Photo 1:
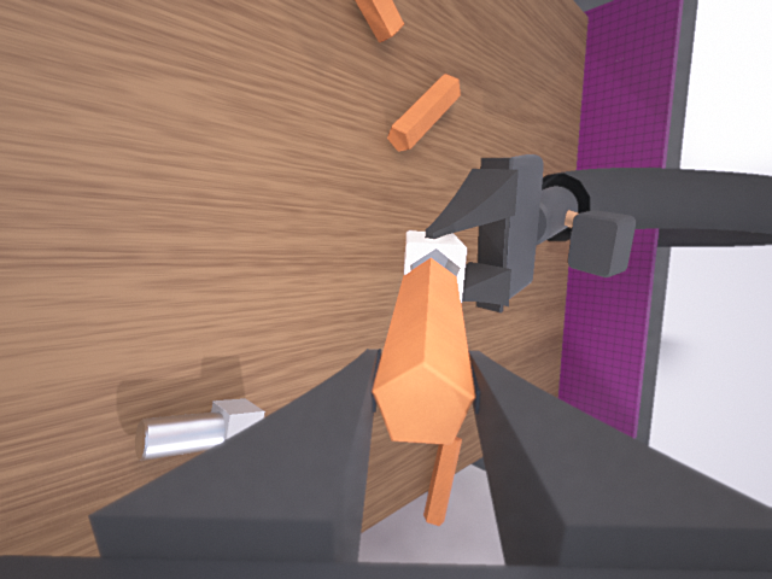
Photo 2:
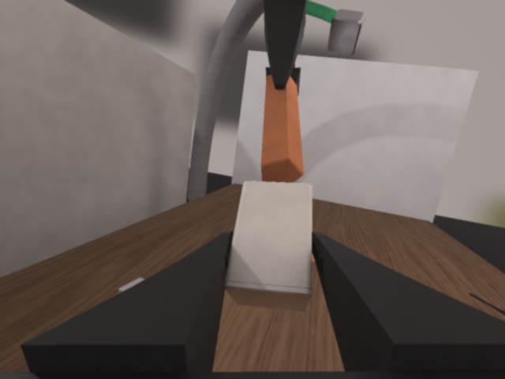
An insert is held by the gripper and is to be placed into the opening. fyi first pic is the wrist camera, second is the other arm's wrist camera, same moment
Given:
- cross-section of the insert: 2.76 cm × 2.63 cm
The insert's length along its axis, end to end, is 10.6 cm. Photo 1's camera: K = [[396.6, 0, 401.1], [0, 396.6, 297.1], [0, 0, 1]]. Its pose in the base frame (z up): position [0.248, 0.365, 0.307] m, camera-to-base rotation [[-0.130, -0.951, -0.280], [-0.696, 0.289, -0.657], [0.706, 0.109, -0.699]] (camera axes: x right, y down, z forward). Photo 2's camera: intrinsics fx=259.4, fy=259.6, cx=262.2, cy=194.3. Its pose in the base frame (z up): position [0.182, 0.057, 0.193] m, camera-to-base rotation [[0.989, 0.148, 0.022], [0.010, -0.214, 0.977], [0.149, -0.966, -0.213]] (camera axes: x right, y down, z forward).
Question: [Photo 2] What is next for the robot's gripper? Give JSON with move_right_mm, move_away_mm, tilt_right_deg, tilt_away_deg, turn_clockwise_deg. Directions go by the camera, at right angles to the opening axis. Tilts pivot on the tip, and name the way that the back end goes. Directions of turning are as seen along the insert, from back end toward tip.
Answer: {"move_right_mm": 0.0, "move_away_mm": -3.8, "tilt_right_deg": 4, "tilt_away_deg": -5, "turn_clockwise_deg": 2}
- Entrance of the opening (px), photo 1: (434, 274)
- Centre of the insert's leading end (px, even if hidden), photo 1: (429, 284)
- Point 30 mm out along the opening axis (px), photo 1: (438, 288)
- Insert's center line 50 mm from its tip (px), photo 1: (427, 323)
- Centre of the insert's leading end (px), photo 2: (280, 175)
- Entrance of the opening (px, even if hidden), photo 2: (278, 200)
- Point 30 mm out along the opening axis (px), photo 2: (281, 159)
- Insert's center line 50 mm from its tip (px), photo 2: (280, 125)
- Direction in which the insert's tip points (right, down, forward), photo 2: [-0.04, 0.78, -0.62]
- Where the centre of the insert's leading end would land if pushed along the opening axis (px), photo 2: (277, 203)
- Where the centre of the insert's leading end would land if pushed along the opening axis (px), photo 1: (427, 275)
